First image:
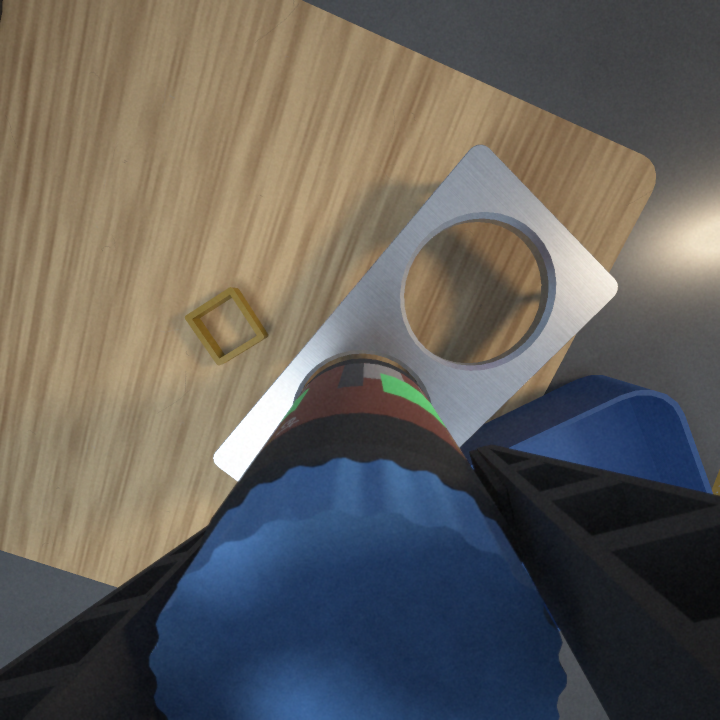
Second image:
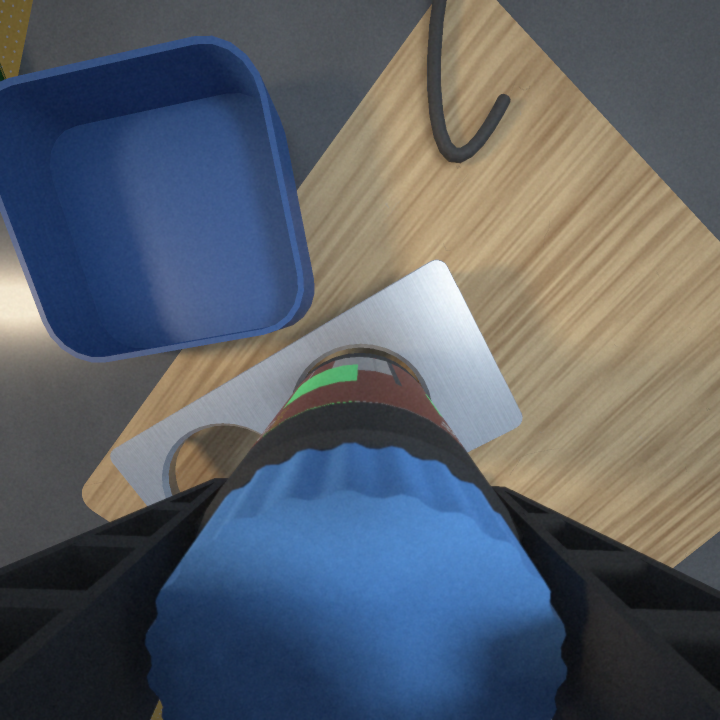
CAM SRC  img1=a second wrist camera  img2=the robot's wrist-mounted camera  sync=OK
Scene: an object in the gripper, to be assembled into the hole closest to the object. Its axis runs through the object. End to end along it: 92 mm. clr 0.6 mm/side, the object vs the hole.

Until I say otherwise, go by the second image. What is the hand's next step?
It's lined up and straight, so guide it straight in.

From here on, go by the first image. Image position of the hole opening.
(361,419)

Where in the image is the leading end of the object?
(362,424)

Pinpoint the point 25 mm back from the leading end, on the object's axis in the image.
(361,452)

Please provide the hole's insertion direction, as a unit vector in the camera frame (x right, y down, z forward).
[0.01, -0.19, 0.98]

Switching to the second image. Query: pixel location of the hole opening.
(360,414)

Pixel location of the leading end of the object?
(359,419)

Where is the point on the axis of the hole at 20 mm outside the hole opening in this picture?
(360,432)

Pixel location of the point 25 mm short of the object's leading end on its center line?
(359,446)

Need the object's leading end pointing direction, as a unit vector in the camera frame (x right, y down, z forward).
[0.01, -0.19, 0.98]

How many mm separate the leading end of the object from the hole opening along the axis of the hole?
6 mm

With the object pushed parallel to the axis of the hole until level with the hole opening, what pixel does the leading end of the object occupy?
(360,414)

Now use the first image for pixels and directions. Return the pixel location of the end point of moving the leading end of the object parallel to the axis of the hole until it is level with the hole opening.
(362,419)
